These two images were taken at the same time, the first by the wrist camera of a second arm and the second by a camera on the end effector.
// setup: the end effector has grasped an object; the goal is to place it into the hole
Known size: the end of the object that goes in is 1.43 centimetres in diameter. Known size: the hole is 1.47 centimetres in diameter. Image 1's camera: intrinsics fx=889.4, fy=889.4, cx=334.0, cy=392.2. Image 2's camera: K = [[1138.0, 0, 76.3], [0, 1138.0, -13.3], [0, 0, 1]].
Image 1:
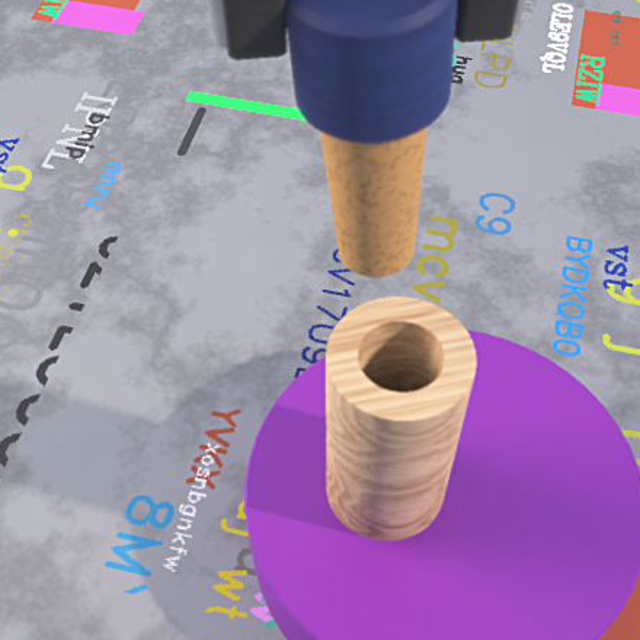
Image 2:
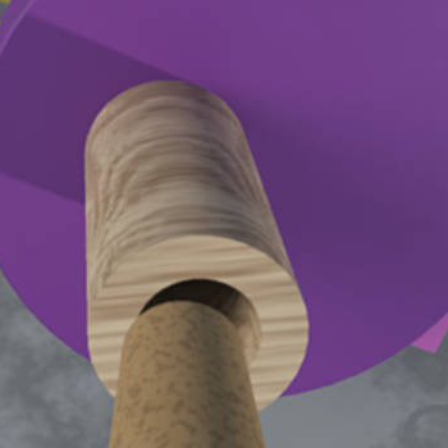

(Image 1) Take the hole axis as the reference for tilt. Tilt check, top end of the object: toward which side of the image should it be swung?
Right

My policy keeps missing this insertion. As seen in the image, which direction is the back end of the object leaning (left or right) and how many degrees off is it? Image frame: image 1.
Left, 3.6 degrees

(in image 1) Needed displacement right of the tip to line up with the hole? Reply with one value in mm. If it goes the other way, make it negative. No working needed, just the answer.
5.6

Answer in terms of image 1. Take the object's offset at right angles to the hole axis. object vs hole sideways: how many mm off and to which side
5.6 mm, left

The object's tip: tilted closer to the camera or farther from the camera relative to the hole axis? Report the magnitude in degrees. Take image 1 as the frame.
0.5° farther

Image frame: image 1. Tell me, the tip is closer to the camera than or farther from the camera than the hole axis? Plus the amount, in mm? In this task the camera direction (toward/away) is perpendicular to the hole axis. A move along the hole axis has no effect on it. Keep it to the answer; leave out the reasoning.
8.0 mm farther

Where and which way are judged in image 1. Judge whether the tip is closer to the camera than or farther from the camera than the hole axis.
farther
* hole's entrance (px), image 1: [401, 355]
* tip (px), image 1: [376, 248]
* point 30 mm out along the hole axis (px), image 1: [415, 234]
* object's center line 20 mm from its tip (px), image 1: [374, 151]
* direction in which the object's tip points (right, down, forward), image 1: [0.06, 0.53, 0.84]
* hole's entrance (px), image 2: [197, 335]
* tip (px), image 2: [182, 354]
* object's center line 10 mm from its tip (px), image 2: [185, 419]
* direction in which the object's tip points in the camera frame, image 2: [0.06, -0.27, 0.96]
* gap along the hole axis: 17.4 mm
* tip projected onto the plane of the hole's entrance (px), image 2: [168, 264]
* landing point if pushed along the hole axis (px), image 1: [372, 315]
